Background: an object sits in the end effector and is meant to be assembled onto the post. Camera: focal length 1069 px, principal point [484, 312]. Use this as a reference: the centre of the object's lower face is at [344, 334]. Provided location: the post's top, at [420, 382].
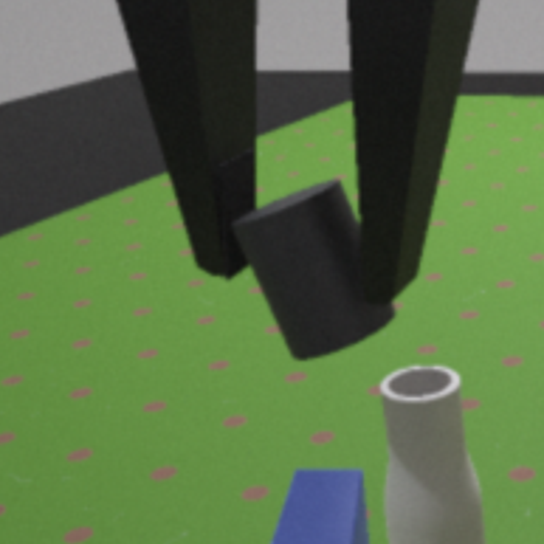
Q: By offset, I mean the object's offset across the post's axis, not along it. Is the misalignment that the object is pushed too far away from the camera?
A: No
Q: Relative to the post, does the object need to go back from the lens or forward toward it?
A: Back from the lens, 5.9 mm.
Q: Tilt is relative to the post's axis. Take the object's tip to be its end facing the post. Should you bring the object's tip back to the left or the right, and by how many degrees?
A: The left, 15.9°
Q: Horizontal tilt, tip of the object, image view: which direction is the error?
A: Right
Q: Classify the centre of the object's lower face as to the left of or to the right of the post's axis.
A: Left
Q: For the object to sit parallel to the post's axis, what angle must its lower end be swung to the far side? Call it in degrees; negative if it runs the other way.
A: 8.7
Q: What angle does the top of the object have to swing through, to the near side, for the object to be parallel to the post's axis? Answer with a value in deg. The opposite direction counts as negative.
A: 8.7
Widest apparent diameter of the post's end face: 80 px
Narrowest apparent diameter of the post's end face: 34 px
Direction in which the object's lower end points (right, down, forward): [0.36, 0.90, 0.25]
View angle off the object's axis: 77.2°
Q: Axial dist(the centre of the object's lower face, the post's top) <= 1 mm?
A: No
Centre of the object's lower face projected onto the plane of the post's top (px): [354, 404]
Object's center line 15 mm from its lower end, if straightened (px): [334, 256]
